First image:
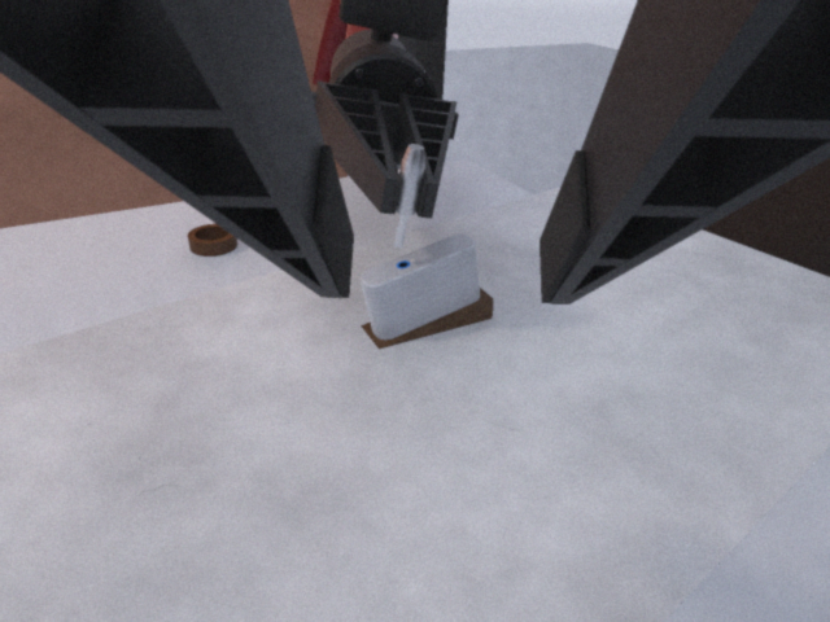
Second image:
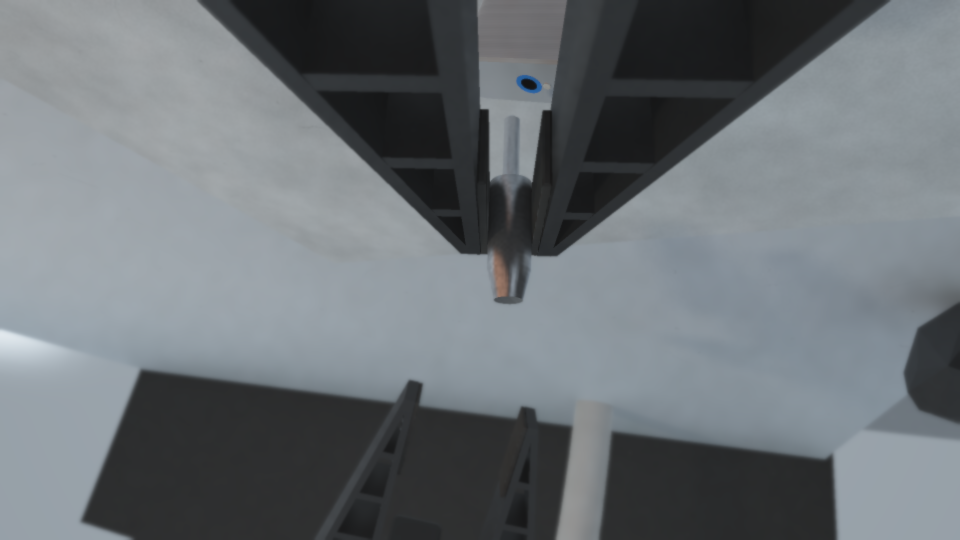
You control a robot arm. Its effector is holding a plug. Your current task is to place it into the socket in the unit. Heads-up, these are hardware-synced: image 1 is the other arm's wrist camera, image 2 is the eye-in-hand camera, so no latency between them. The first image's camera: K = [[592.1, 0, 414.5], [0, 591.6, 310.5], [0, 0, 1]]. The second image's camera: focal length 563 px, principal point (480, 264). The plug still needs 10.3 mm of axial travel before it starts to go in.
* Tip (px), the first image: (398, 246)
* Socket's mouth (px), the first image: (403, 264)
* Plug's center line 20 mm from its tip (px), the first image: (405, 206)
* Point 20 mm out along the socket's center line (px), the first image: (396, 227)
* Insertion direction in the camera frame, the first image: [0.14, 0.79, 0.60]
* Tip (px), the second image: (512, 118)
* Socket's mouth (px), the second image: (529, 84)
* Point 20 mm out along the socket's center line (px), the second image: (502, 151)
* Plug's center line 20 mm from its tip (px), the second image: (510, 191)
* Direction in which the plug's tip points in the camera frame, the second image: [0.04, -0.94, 0.33]
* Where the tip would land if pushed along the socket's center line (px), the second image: (525, 84)
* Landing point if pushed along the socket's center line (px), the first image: (401, 265)
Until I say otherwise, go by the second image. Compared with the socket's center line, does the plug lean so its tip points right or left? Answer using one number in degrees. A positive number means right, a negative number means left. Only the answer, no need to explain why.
-18
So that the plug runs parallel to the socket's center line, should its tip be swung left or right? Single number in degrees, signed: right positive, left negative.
+18
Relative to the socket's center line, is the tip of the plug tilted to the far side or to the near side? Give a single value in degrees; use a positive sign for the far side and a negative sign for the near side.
+5
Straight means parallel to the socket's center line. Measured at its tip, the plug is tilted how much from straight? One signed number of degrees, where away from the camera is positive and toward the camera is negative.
+5°
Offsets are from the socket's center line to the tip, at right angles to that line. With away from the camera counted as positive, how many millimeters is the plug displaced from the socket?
1 mm
